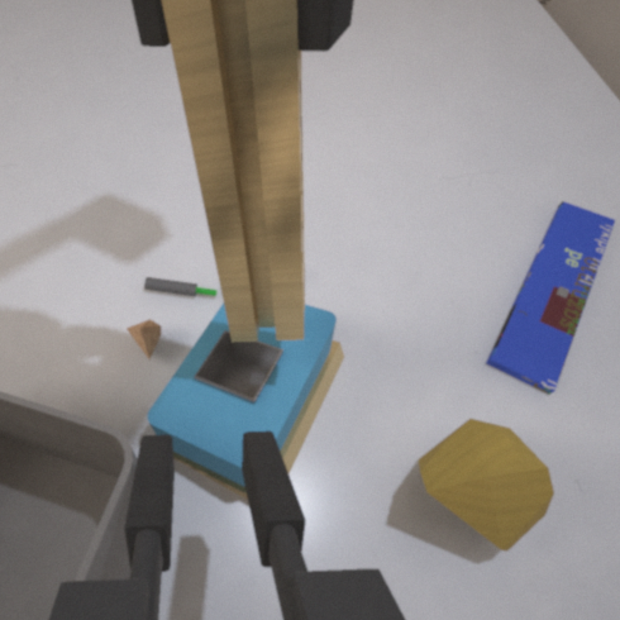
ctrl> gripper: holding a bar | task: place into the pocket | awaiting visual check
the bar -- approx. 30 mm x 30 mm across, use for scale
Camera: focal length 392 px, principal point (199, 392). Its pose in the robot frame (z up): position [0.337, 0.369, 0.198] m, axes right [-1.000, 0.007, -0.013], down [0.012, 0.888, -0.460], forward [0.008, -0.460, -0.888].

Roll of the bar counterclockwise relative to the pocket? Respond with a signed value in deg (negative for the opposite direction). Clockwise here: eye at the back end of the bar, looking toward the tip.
20.9
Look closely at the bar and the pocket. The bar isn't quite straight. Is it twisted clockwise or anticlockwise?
anticlockwise
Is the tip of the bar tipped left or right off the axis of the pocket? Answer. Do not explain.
Right
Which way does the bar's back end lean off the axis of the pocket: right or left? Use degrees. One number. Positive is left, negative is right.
3.8
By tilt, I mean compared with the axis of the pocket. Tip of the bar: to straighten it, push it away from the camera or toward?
Away
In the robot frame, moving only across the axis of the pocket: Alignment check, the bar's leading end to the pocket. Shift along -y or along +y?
+y
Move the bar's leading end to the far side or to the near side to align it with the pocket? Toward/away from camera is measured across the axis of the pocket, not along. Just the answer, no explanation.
Near side
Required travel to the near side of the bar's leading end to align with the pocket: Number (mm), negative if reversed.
5.7
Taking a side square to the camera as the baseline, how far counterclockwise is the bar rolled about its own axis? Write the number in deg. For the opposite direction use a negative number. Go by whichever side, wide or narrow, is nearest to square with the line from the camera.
-7.9
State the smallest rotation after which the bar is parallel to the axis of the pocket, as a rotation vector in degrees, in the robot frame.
[-9, -4, 1]
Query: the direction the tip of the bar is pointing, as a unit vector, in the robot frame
[-0.20, 0.23, -0.95]
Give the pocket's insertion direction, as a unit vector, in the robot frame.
[-0.14, 0.08, -0.99]
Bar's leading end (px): (269, 317)
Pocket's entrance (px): (238, 363)
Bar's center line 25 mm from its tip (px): (264, 268)
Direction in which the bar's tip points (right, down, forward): [0.21, 0.64, 0.74]
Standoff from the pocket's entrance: 24.7 mm
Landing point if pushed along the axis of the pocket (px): (269, 351)
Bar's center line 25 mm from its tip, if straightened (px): (269, 273)
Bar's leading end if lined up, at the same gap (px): (234, 330)
